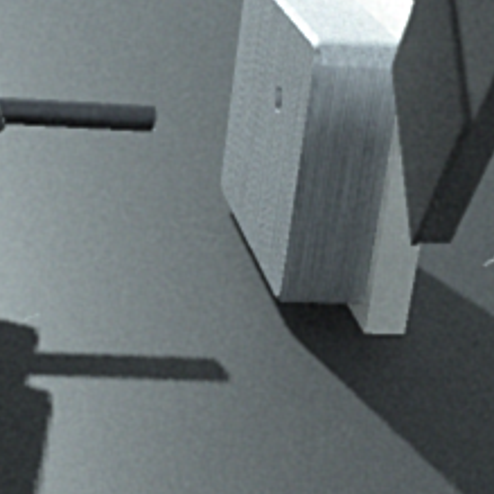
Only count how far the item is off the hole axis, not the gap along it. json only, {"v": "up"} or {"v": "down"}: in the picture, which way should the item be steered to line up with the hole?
{"v": "up"}
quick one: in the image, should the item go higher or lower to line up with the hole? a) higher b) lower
a
